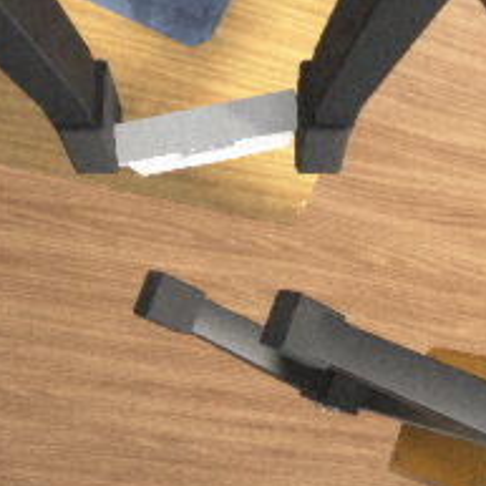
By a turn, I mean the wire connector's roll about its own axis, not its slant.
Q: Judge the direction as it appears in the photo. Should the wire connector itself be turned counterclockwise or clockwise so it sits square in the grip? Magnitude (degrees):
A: Clockwise, 11 deg
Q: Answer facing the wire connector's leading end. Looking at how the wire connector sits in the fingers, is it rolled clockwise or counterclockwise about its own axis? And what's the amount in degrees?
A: Clockwise, 11 deg
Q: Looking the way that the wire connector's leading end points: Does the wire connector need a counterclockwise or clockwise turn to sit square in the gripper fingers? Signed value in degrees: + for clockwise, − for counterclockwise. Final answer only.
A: 11
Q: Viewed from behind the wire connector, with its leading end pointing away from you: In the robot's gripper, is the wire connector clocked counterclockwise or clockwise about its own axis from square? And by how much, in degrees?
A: Counterclockwise, 11 deg
